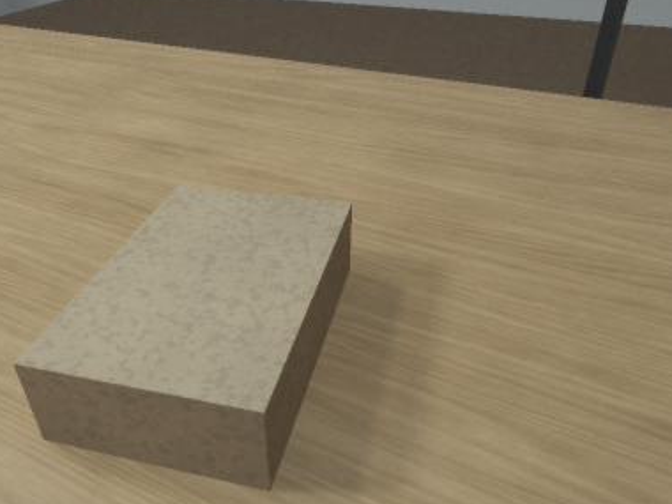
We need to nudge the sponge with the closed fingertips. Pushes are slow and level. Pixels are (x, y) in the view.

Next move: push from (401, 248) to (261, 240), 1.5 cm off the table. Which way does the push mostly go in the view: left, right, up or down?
left

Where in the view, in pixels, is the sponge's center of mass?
(214, 307)

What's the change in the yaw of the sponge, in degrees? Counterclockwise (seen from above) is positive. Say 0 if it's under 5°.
31
